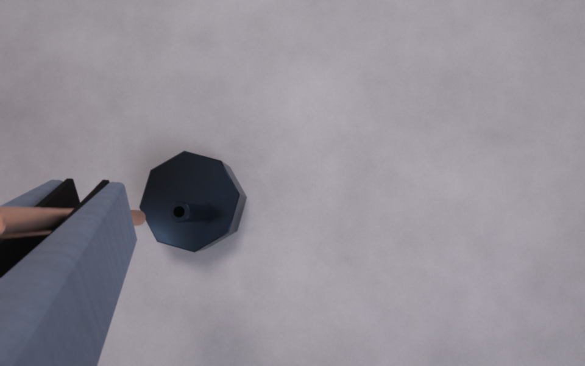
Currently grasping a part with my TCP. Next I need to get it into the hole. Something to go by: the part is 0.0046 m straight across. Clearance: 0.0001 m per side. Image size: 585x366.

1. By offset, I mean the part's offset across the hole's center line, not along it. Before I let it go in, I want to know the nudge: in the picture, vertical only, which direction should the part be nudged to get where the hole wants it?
Up

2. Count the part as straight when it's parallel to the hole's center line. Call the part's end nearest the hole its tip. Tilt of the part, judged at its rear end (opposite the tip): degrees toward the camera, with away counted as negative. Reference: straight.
7°

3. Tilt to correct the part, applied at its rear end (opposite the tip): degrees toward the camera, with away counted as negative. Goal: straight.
-7°

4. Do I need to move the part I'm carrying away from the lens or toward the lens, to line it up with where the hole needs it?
I need to move it away from the lens.
